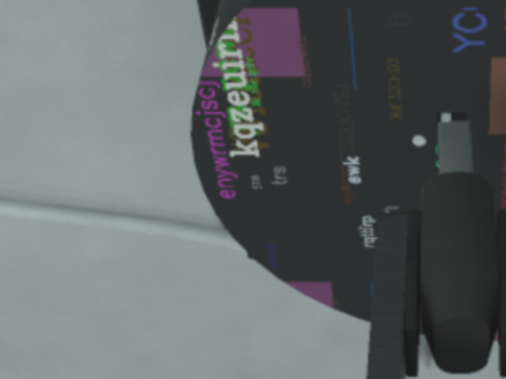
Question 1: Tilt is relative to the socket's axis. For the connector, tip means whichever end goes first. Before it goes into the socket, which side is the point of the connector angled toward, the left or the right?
It's angled toward the left.
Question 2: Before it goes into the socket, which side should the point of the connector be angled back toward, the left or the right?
It should be angled back toward the right.
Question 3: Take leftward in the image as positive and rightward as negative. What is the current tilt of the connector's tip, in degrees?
2°
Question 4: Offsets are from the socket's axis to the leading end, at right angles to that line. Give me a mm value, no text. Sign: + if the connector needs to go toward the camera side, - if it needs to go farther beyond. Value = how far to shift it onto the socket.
-8
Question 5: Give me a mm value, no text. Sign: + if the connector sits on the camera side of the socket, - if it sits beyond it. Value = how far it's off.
8
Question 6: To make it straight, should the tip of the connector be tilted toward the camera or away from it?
The tip should be tilted 2° toward the camera.
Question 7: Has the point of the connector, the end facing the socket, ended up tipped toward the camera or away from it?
Away from it
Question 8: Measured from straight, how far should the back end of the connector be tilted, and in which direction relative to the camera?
2°, away from the camera
